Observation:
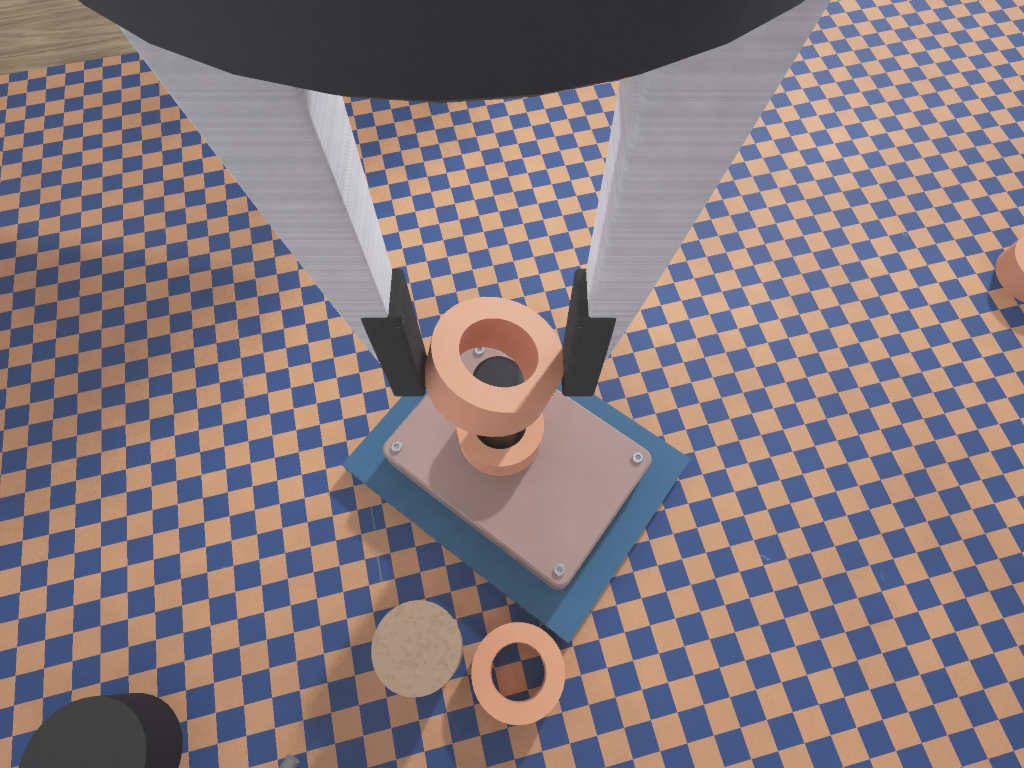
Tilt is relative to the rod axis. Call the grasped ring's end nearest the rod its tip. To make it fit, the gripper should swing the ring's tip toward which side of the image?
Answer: Right

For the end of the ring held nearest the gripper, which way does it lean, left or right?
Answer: right

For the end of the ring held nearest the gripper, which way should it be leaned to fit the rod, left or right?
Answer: left

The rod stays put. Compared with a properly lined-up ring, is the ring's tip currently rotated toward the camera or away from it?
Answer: The tip is rotated 6° toward the camera.

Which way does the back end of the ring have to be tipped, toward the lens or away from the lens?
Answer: Toward the lens

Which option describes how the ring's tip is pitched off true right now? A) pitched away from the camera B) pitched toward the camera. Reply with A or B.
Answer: B

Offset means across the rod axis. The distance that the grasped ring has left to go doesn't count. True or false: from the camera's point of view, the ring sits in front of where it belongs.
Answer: True

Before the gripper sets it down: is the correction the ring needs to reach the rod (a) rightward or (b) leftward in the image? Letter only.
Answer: a

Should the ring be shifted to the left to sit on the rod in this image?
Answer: No
